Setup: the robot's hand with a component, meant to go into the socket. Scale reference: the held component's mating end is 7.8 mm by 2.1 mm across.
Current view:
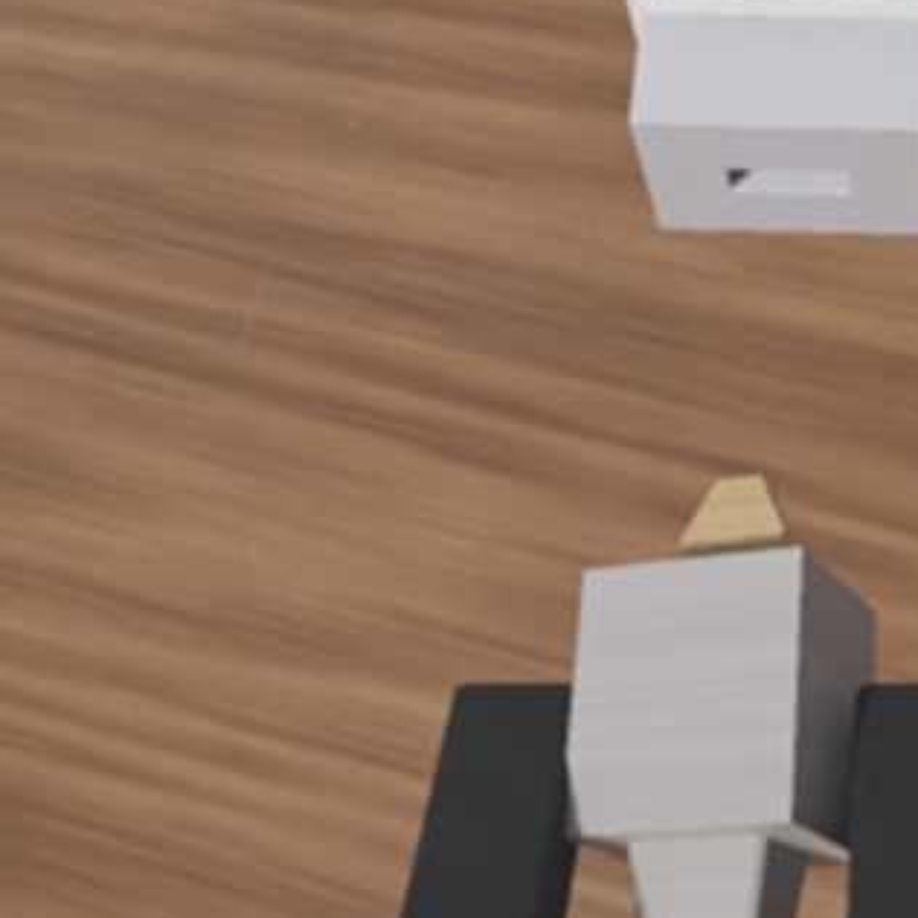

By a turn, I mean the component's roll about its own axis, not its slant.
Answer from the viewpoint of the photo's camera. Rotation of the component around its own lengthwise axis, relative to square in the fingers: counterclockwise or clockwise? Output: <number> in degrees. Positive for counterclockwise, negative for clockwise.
18

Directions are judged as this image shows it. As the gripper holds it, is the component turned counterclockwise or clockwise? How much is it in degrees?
counterclockwise, 18°

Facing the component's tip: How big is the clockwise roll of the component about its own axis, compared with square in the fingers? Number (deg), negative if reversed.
18

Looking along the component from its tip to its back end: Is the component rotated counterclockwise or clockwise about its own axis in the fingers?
clockwise
